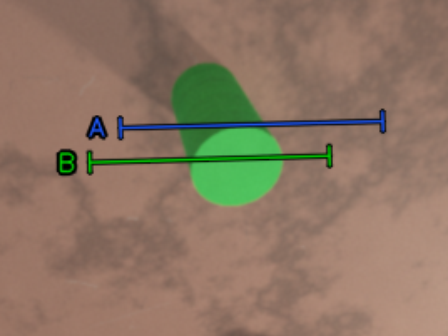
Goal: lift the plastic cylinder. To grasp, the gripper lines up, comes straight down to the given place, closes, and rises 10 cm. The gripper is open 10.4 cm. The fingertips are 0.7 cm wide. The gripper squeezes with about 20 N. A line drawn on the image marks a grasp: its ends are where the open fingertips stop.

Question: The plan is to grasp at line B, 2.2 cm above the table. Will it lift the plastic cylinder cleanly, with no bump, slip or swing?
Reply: No
